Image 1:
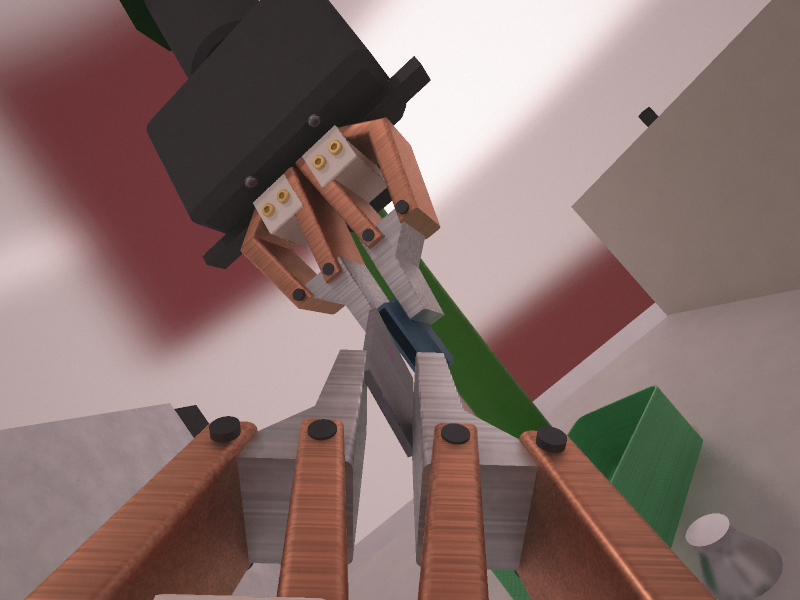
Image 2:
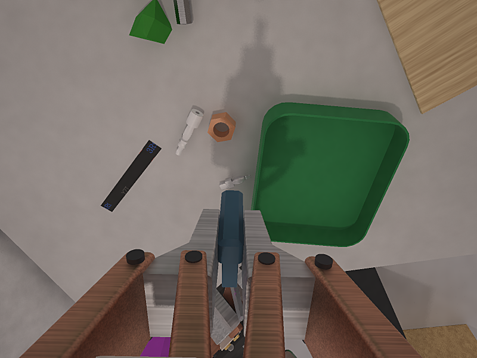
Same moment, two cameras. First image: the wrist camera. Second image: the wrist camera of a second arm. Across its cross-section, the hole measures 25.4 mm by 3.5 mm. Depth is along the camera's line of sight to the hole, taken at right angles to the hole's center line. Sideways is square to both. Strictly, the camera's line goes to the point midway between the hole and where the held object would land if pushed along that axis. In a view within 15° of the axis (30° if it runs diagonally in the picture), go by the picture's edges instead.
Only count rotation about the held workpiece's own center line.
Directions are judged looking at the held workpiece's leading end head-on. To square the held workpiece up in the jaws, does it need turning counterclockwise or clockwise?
counterclockwise

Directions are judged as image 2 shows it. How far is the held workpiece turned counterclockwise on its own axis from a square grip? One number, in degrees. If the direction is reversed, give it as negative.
-27

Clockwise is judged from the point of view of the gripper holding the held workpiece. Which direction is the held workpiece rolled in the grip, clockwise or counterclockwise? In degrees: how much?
counterclockwise, 27°
